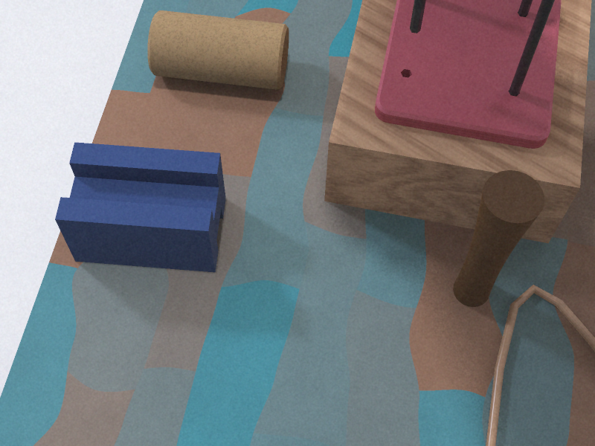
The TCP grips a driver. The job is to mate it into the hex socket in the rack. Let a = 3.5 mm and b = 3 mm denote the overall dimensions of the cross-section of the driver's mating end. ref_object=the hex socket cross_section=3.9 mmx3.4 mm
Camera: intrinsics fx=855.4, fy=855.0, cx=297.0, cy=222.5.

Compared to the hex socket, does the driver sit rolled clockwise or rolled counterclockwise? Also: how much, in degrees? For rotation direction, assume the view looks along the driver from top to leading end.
Hard to tell from this view: somewhere between 10° clockwise and 19° counterclockwise. I'd look again from closer, or from another side.
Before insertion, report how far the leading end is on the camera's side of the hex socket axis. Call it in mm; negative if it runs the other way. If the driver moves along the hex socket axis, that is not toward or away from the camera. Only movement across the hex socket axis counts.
-0.9
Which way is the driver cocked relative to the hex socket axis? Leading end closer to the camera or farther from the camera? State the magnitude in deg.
closer, 3°
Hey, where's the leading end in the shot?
(414, 30)
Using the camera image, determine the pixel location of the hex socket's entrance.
(406, 73)
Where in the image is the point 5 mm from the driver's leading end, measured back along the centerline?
(417, 18)
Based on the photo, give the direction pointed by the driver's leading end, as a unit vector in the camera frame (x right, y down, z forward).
[-0.01, 0.53, 0.85]
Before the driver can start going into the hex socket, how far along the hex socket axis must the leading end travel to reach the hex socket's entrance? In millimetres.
20.3 mm
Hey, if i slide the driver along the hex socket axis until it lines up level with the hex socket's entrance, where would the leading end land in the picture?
(407, 71)
